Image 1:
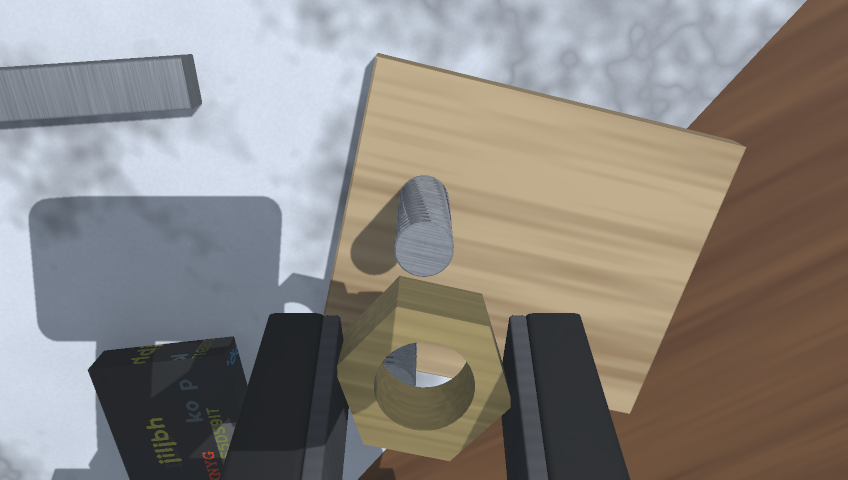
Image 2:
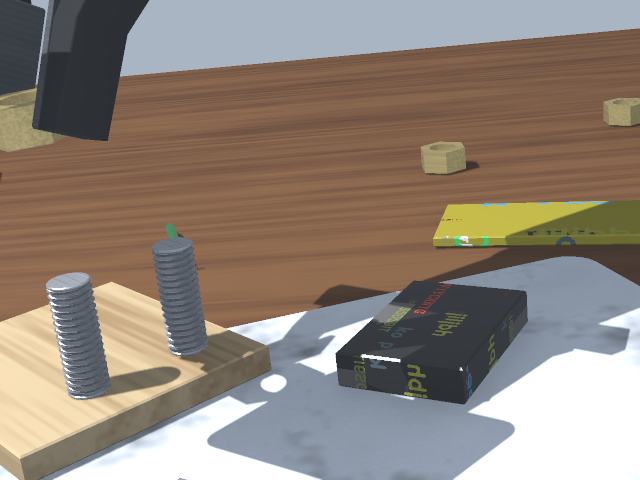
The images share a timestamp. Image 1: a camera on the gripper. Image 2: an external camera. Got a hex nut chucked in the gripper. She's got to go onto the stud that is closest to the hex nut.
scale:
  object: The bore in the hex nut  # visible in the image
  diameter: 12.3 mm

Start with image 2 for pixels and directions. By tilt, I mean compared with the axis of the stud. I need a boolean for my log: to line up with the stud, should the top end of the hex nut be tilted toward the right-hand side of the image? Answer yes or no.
yes
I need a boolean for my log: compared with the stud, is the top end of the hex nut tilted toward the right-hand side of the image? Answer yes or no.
no
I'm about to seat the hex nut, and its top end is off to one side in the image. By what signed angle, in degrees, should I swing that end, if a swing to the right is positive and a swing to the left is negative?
3°
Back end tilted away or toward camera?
toward
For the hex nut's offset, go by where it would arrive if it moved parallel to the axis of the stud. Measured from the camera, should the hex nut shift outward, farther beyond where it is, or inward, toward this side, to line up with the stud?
Outward
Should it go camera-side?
No.
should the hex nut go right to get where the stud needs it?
yes
